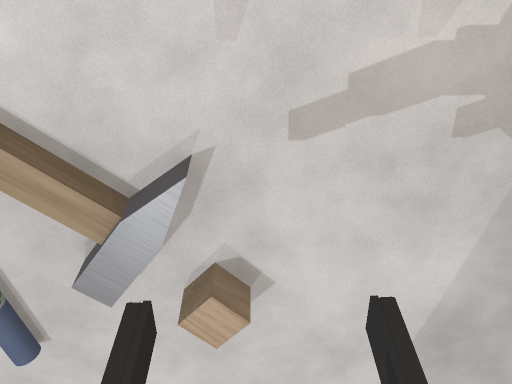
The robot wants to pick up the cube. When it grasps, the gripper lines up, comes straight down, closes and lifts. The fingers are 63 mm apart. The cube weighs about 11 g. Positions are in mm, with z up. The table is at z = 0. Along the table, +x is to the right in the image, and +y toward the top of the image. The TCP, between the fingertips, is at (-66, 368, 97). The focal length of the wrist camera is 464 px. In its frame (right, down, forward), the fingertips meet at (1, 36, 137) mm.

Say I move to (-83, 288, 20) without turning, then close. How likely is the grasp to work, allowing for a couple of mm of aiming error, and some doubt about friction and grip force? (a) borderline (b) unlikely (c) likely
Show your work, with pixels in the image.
Open fingertips: (164, 317) and (283, 315)
Their height above the table: 20 mm
Way in: clear.
The fingers overlap it by 7 mm from their tips.
Width at the pads: 37 mm
Once gripped, the pads press on it head-on.
Weight: about 11 g
Center of mass: (215, 305), 2 mm horizontally from the middle of where it's gripped
The pads can hold that.
Answer: c

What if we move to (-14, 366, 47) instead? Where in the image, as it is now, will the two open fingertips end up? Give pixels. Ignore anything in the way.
(311, 224) and (472, 221)
